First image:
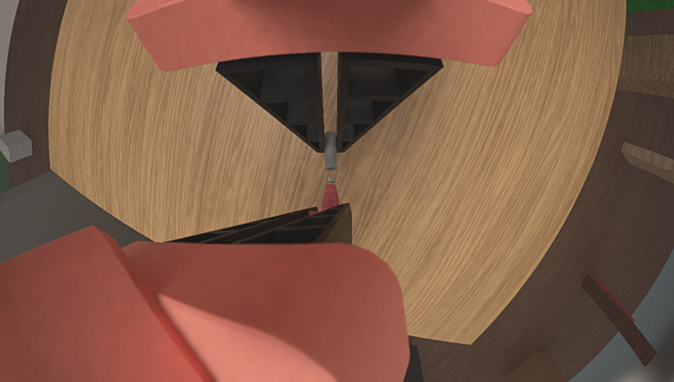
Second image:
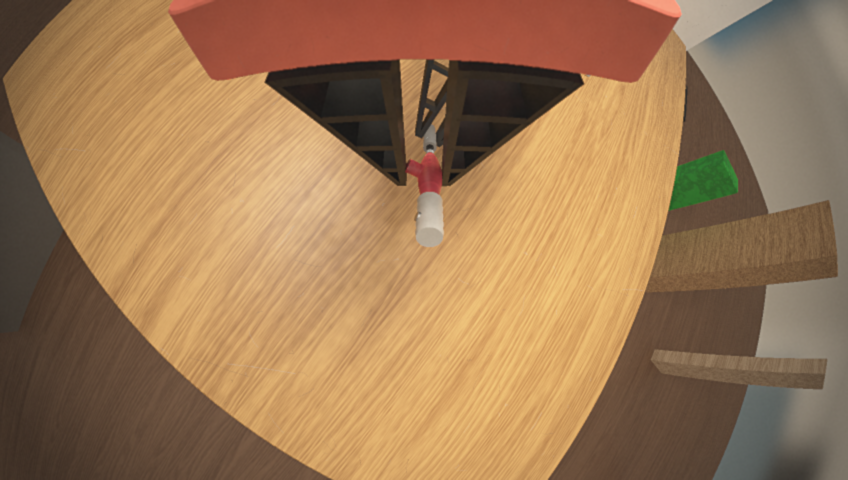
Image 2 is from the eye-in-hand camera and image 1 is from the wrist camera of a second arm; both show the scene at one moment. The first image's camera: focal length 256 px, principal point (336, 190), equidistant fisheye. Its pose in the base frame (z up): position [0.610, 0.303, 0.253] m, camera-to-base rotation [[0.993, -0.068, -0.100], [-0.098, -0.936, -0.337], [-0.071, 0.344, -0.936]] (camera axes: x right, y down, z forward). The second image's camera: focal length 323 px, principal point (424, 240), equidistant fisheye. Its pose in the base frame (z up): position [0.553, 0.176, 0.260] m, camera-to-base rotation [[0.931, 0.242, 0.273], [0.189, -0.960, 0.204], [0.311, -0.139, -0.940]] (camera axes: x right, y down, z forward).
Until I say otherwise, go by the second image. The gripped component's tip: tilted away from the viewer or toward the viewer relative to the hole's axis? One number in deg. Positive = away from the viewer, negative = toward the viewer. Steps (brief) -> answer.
If it were straight, the gripped component would be seen about 30° from end-on
It's seen about 28° from end-on
Its rear end leans 30 - 28 = 2° toward the viewer, so its tip points away from the viewer
Answer: 2
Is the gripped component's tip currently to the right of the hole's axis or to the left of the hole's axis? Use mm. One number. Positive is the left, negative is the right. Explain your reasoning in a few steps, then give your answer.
Tip at (430, 152), hole at (429, 147)
Gap along the axis ≈ 5.7 mm
Pushed straight in, it lands at (429, 147)
Its miss has a component of 0.1 px to the right
Scale that way ≈ 1.78 px/mm
Offset = 0.1 / 1.78 = 0.1 mm
Answer: -0.1
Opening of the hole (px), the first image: (331, 168)
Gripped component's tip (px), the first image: (331, 177)
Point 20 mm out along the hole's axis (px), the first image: (331, 201)
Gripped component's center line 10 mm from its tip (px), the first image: (331, 193)
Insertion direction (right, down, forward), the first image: [-0.02, -0.97, 0.24]
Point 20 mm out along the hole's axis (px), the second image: (430, 166)
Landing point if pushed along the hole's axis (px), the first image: (331, 168)
